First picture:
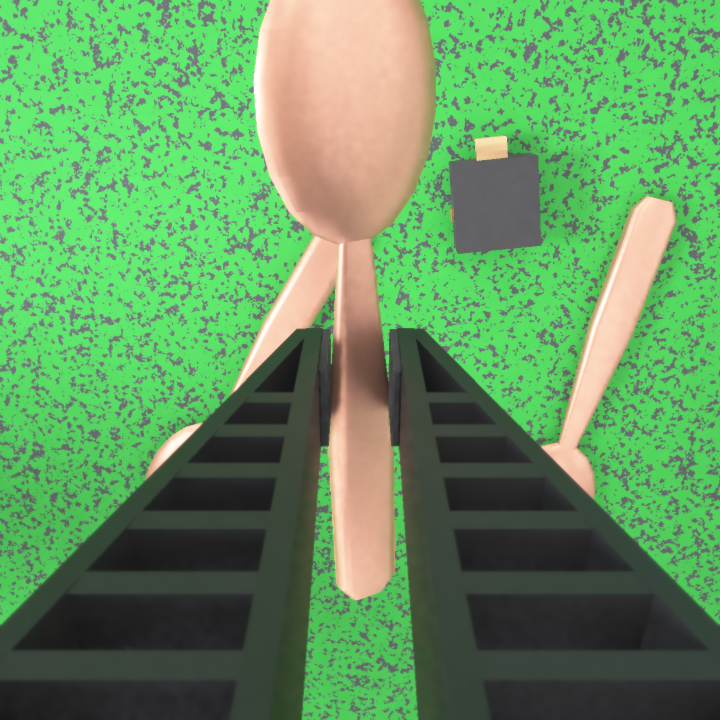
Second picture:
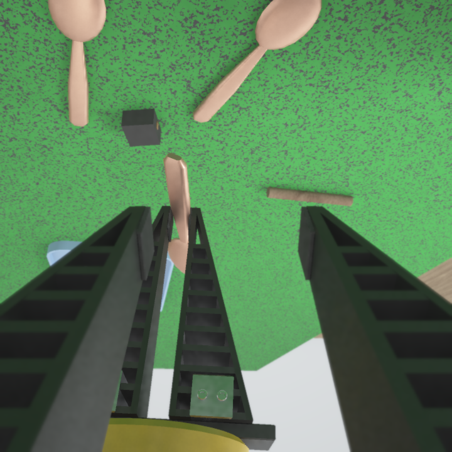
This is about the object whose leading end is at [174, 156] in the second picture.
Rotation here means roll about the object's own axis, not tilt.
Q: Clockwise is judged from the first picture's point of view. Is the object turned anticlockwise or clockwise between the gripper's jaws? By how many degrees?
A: 24 deg anticlockwise

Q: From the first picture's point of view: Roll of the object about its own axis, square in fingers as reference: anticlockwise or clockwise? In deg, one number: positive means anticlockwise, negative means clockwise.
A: 24

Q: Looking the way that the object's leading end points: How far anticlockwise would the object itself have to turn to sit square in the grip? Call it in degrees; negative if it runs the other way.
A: -24
